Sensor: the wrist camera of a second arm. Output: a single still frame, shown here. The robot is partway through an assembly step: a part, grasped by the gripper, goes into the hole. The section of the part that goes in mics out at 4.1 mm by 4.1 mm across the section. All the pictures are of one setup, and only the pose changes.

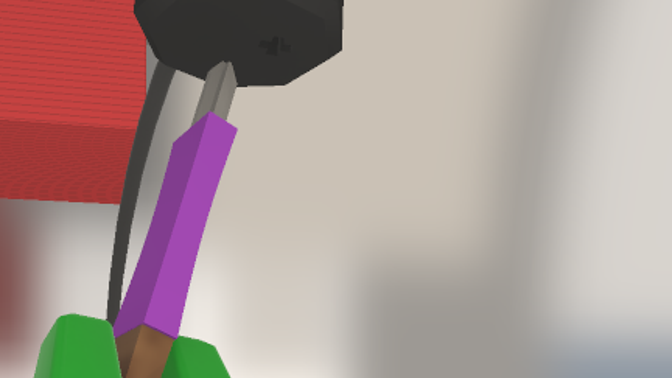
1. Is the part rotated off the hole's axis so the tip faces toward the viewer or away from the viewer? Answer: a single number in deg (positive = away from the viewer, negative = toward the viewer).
13
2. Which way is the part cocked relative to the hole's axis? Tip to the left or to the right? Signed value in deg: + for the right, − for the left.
10
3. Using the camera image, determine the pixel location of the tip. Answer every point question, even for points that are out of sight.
[226, 65]
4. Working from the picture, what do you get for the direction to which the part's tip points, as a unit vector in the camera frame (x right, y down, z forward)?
[0.22, -0.87, 0.44]
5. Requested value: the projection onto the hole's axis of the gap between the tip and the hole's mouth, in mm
3.1 mm

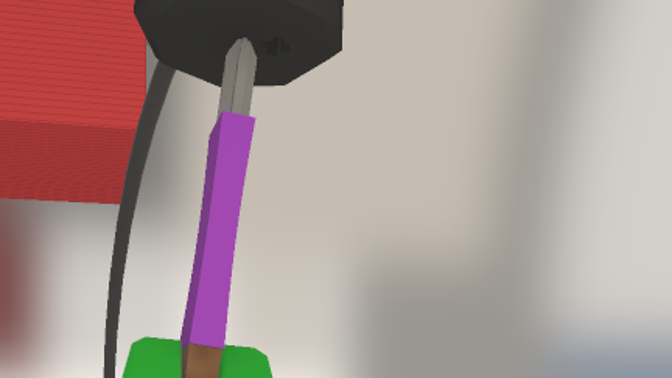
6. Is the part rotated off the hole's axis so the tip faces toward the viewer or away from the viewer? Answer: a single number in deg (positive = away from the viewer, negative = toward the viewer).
-4
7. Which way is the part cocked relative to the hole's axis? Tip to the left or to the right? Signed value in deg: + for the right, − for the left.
4
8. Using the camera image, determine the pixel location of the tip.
[243, 40]
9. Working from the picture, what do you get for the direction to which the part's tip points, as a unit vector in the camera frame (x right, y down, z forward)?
[0.13, -0.98, 0.17]
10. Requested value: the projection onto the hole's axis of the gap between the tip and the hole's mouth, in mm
0.2 mm

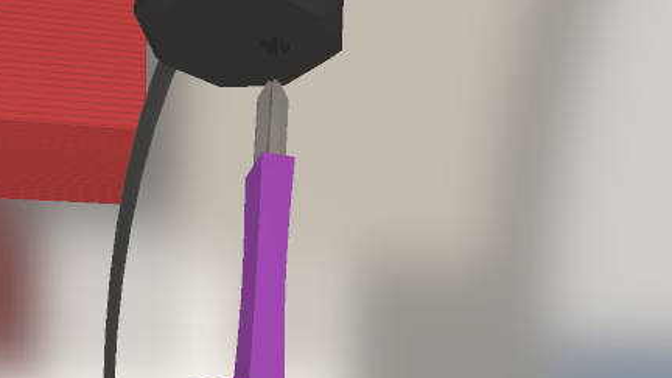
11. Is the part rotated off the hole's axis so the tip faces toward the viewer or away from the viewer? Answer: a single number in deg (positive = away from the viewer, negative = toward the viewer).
0
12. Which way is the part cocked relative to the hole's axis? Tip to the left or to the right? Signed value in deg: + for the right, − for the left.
0
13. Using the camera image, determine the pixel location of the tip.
[273, 82]
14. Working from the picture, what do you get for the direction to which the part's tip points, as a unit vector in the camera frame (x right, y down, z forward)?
[0.06, -0.97, 0.23]
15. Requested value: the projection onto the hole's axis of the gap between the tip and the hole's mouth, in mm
5.6 mm

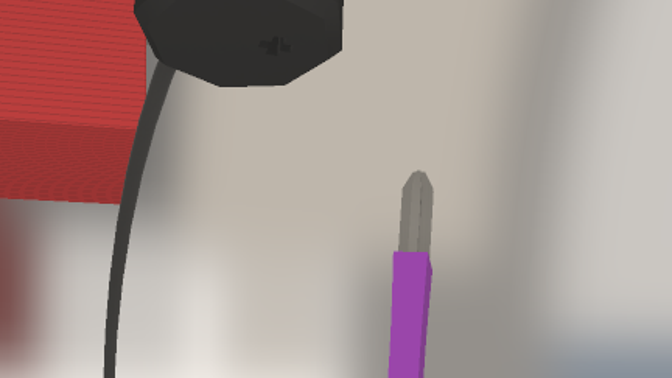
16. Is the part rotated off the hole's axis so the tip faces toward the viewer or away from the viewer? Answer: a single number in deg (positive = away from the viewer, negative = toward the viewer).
-3
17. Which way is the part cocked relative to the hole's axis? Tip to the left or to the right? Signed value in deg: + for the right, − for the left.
3
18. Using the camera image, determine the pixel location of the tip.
[419, 172]
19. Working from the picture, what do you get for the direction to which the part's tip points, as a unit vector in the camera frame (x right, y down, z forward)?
[0.10, -0.98, 0.18]
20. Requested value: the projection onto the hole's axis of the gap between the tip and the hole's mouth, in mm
16.3 mm

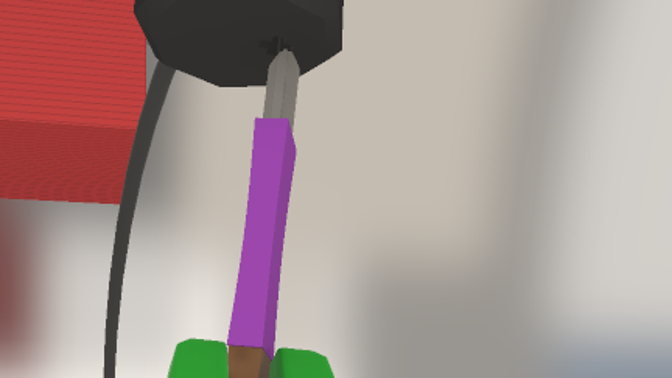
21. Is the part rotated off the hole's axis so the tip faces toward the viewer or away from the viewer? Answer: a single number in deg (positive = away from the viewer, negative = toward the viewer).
1
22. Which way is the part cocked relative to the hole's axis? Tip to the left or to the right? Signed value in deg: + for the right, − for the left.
3
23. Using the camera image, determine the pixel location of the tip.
[286, 52]
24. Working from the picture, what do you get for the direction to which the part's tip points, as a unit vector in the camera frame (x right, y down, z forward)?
[0.12, -0.96, 0.24]
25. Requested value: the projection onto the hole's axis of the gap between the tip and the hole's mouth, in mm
0.7 mm

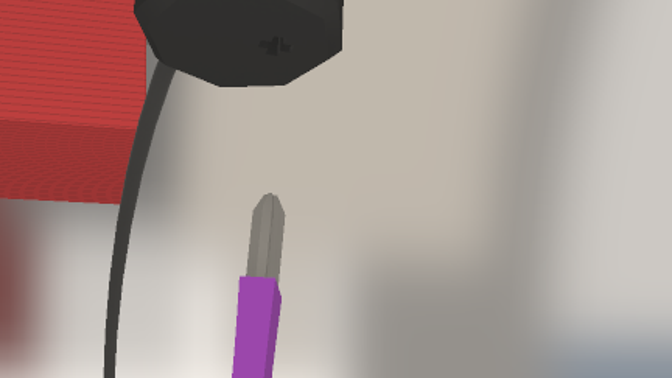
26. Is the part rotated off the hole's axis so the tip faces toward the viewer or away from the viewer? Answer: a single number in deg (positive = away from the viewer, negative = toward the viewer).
1
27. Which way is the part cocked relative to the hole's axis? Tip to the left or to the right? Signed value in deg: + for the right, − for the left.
3
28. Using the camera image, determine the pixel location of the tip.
[270, 195]
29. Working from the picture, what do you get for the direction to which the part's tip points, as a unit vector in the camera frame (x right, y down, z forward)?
[0.10, -0.97, 0.24]
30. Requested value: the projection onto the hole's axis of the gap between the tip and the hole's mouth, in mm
22.6 mm

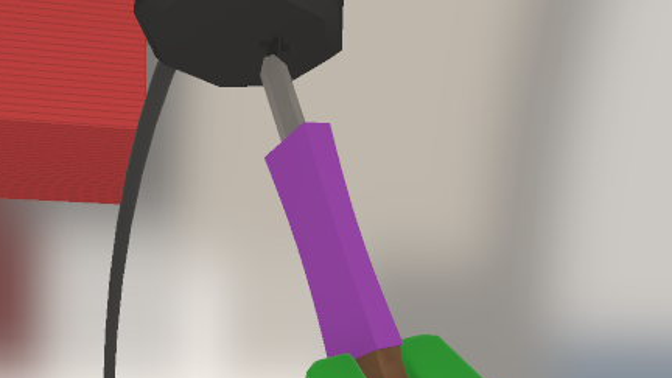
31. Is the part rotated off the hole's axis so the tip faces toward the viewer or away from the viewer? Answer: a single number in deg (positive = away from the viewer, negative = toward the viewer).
-1
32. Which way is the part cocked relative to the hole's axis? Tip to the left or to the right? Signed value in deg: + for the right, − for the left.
-19
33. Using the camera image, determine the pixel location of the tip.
[269, 57]
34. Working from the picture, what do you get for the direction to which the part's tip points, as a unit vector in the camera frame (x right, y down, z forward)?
[-0.27, -0.94, 0.21]
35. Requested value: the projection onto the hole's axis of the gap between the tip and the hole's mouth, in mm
2.8 mm

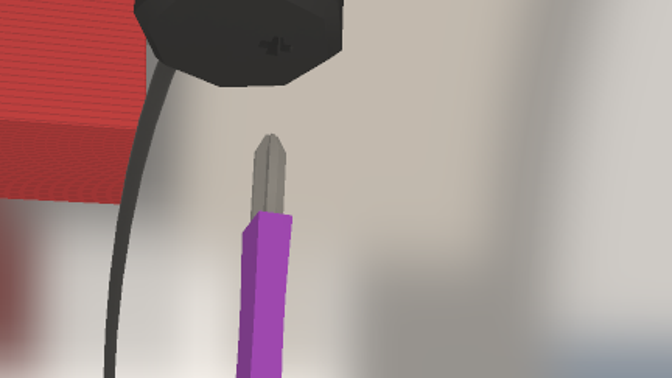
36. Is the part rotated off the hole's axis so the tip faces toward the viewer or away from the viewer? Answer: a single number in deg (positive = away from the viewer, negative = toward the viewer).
0
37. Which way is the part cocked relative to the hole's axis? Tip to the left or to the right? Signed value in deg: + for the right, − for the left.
0
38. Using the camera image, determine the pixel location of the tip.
[271, 136]
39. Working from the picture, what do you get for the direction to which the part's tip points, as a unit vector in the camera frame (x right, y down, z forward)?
[0.06, -0.97, 0.23]
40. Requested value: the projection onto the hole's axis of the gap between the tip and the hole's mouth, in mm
13.7 mm
